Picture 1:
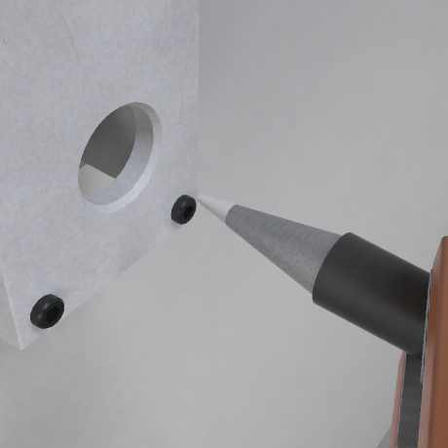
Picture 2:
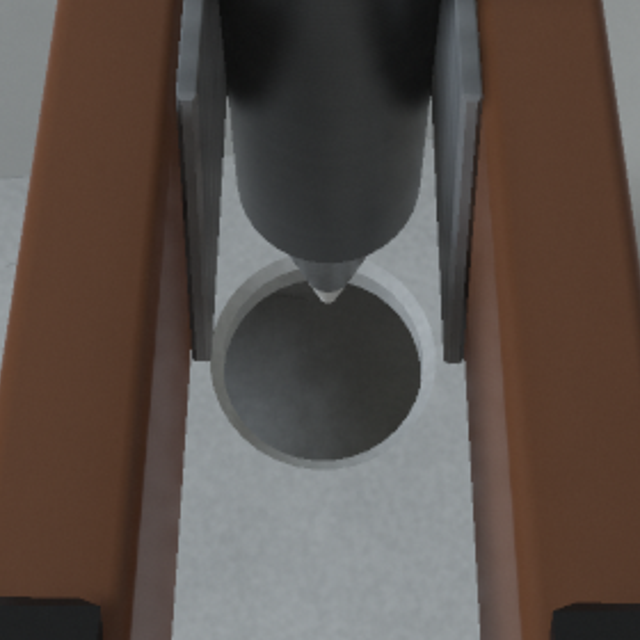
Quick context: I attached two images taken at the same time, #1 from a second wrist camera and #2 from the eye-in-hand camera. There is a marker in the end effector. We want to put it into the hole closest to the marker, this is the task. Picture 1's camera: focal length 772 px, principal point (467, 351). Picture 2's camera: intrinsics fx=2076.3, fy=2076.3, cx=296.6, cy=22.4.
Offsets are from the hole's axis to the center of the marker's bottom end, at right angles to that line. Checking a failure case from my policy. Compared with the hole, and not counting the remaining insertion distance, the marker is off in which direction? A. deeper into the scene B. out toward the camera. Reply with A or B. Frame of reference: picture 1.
A

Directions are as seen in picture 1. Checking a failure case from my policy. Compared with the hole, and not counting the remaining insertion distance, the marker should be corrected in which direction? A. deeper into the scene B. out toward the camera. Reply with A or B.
B

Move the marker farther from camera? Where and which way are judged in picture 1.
No
